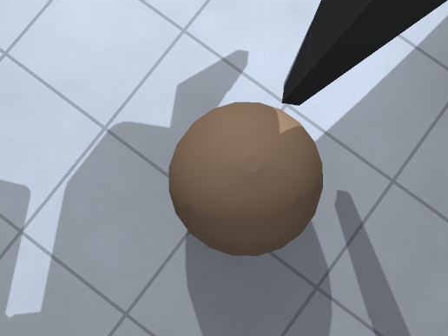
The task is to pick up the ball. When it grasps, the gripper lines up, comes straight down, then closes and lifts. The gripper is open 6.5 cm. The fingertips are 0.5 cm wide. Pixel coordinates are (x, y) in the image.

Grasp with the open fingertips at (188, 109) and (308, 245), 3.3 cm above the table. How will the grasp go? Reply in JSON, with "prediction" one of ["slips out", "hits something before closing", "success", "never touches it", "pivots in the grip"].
{"prediction": "success"}
